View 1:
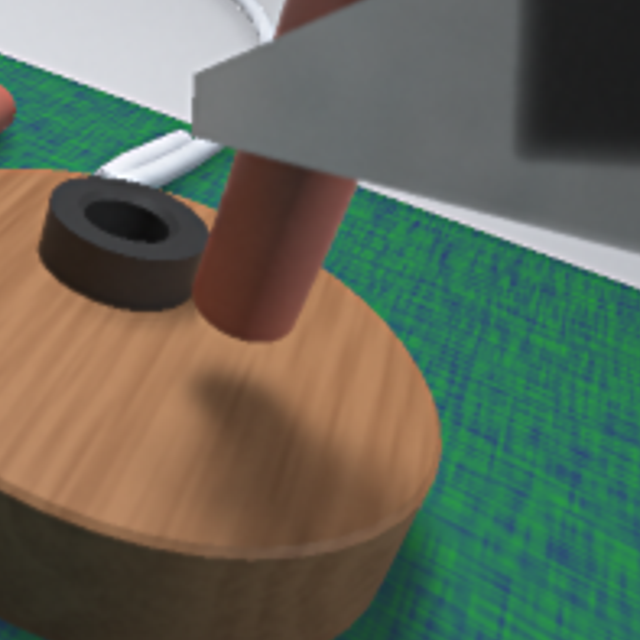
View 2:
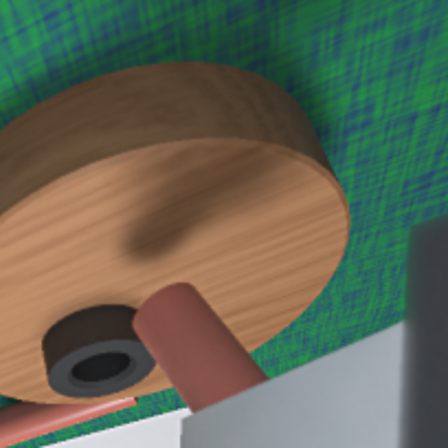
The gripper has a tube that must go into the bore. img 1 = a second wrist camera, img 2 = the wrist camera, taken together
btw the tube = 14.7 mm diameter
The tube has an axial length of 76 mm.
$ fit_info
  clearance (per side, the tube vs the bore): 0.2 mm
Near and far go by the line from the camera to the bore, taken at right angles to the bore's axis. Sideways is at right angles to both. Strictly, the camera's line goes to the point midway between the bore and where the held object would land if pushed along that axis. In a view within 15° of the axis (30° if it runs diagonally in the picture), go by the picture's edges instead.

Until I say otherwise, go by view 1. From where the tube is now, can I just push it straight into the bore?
No. Tilt the tube's rear end 16° to the far side, pivoting on its tip. Shift the tube 2.06 cm left and 2.37 cm to the far side. Then guide it straight in.
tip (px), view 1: [244, 302]
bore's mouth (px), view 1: [128, 215]
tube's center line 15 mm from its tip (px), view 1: [271, 231]
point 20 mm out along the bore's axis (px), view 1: [156, 114]
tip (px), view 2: [164, 310]
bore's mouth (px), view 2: [101, 371]
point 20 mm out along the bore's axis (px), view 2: [117, 441]
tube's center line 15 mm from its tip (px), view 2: [202, 360]
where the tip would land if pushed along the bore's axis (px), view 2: [159, 293]
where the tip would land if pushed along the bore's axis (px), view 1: [235, 326]
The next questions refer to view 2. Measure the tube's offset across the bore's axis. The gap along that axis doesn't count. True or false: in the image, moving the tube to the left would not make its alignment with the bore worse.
True
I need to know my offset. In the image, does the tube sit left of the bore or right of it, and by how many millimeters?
Right of it, 17.1 mm
